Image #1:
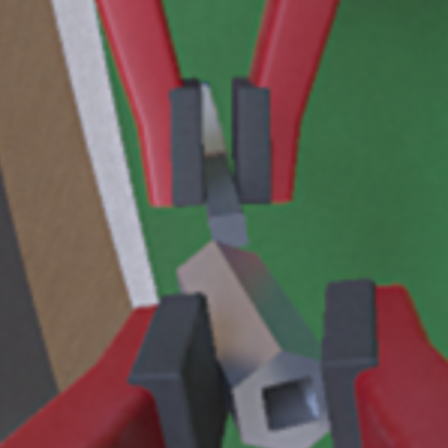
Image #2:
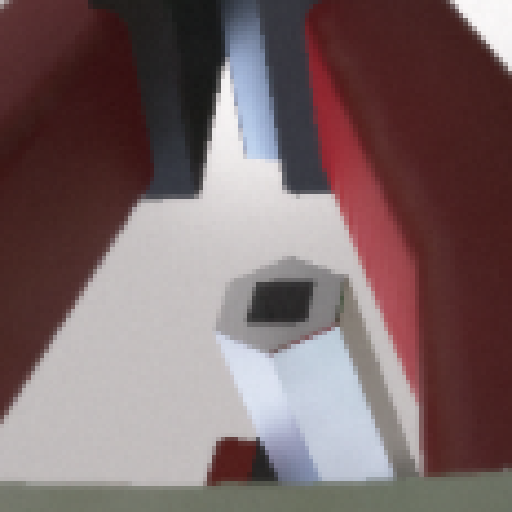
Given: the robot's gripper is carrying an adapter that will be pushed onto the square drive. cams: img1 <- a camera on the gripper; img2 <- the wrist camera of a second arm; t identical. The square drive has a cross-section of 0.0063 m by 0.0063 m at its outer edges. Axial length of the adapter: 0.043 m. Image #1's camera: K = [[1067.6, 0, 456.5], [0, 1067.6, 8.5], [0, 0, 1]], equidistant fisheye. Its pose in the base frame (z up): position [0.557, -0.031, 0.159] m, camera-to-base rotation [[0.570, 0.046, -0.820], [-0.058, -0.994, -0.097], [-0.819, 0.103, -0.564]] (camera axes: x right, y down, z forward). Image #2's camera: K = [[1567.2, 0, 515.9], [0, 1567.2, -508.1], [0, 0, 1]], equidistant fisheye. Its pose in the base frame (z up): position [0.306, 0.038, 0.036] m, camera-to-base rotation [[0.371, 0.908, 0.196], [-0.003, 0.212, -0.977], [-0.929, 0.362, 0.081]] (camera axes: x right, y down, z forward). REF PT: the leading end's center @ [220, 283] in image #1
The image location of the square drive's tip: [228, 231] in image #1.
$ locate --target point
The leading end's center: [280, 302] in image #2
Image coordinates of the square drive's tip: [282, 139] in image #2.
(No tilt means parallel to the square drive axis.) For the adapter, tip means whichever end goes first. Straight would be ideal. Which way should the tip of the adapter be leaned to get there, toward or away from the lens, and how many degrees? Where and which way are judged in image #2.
Toward the lens, 2°
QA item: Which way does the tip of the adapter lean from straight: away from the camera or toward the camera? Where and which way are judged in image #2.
The tip leans 2° away from the camera.
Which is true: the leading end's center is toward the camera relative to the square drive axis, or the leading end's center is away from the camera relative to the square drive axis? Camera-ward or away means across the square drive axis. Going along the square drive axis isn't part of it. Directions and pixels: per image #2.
Away
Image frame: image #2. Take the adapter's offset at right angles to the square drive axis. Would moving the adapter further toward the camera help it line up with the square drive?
Yes
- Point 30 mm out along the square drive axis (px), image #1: [245, 295]
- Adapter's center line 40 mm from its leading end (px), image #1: [283, 393]
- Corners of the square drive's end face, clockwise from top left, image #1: [209, 217], [243, 212], [248, 244], [214, 250]
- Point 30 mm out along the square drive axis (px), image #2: [320, 348]
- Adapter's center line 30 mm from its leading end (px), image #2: [349, 474]
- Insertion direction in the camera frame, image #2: [-0.06, -0.96, -0.27]
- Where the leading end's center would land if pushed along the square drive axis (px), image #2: [248, 137]
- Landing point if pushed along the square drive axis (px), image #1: [210, 235]
